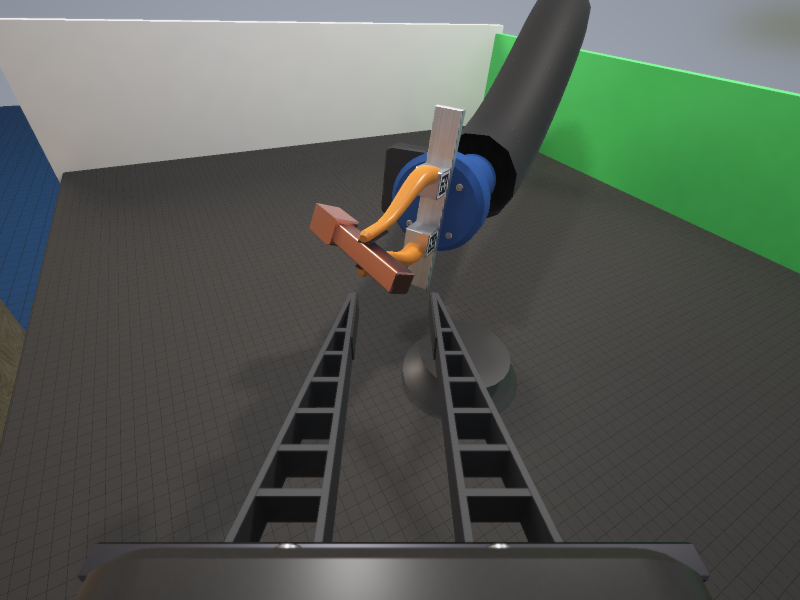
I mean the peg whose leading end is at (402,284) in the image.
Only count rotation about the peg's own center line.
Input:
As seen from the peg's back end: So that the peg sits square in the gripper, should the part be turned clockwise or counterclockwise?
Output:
clockwise
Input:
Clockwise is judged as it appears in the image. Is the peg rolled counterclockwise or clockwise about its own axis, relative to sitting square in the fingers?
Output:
clockwise
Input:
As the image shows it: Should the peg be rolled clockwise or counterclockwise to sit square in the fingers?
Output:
counterclockwise
